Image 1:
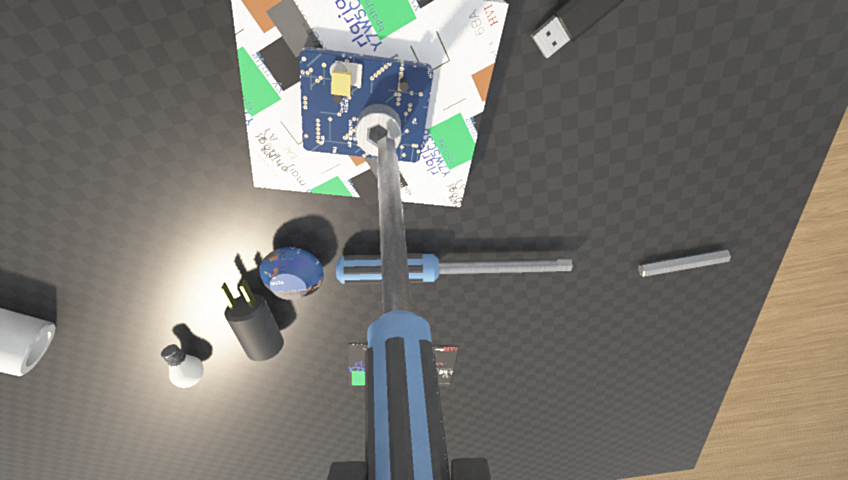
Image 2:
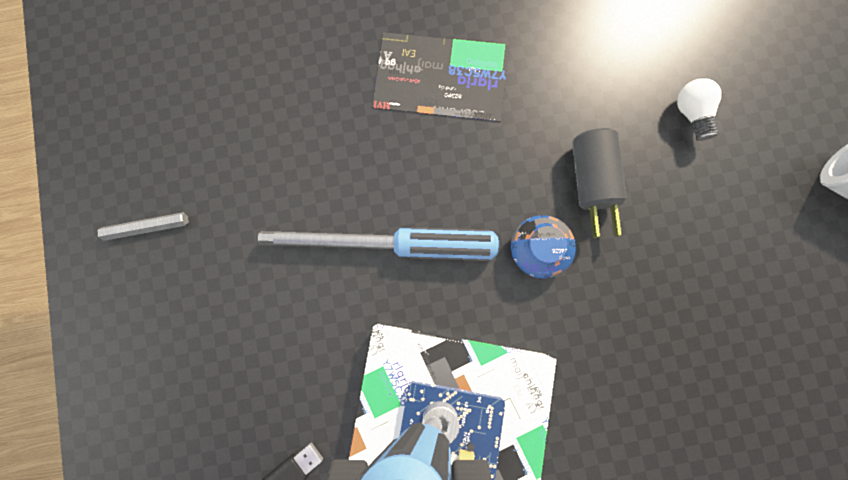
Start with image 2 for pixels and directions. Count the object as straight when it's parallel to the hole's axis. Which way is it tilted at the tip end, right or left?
right
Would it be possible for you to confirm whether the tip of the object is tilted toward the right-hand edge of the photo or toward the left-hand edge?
It is tilted toward the right-hand edge.
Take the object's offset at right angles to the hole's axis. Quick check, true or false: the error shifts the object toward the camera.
True
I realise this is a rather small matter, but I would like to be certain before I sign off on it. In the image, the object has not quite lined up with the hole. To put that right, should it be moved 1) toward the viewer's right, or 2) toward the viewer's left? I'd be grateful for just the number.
1
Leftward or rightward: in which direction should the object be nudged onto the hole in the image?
Rightward
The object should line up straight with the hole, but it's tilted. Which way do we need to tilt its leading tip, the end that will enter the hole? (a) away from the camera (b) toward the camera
b
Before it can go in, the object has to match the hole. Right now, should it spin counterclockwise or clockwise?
clockwise
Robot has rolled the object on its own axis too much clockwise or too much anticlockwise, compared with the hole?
anticlockwise
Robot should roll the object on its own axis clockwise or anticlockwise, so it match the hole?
clockwise
